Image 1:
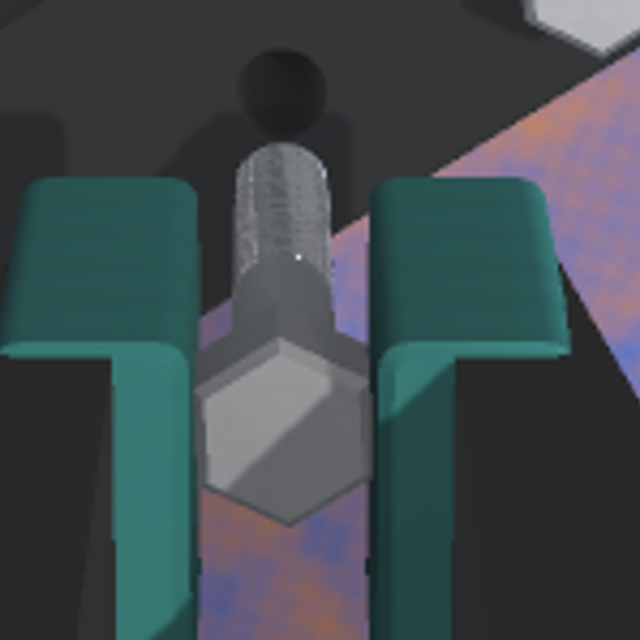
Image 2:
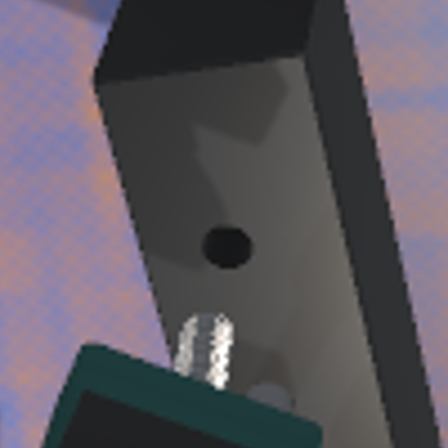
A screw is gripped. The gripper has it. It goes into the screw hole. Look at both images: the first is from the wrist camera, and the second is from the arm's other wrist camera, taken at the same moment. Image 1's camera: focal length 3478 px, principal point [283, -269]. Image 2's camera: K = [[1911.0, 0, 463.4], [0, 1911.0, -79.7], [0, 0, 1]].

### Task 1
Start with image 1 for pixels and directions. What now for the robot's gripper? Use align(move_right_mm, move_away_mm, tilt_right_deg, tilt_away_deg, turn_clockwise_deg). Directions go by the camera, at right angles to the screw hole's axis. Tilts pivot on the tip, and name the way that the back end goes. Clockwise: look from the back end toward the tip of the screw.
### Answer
align(0.0, 0.0, 0, 1, 0)
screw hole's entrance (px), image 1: [281, 93]
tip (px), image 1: [282, 185]
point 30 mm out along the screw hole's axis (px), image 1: [281, 378]
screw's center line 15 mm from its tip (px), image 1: [283, 325]
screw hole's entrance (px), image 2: [227, 247]
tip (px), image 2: [208, 332]
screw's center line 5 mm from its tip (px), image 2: [200, 375]
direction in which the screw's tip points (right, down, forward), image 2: [-0.01, -0.43, 0.90]
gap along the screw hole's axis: 11.1 mm
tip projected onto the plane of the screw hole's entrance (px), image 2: [226, 247]
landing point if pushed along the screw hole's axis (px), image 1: [282, 93]
